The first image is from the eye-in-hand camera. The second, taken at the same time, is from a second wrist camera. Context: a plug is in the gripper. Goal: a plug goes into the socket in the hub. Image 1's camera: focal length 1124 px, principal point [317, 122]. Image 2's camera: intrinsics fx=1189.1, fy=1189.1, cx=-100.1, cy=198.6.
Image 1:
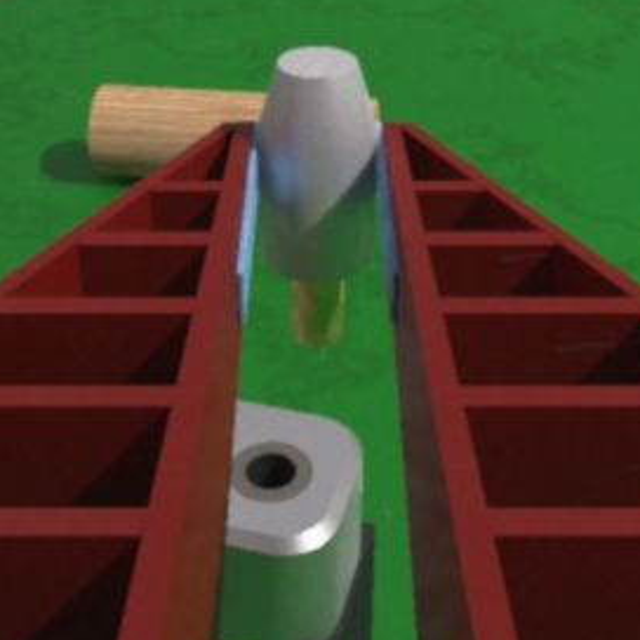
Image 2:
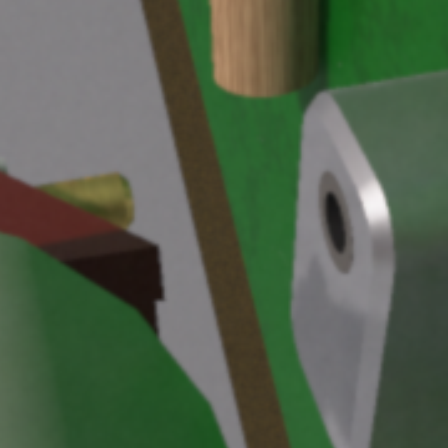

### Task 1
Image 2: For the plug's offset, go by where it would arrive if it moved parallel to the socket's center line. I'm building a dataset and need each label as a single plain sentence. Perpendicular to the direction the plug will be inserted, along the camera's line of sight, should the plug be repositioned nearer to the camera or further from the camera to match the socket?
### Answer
It should be repositioned further from the camera.
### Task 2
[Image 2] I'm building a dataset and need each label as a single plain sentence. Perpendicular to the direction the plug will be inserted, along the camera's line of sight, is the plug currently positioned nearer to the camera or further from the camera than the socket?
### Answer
It is positioned nearer to the camera.
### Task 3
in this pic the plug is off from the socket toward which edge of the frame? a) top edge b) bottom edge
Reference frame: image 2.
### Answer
a
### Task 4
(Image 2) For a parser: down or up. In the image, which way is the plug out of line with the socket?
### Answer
up
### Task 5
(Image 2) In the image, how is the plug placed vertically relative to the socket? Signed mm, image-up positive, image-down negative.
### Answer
+5.2 mm
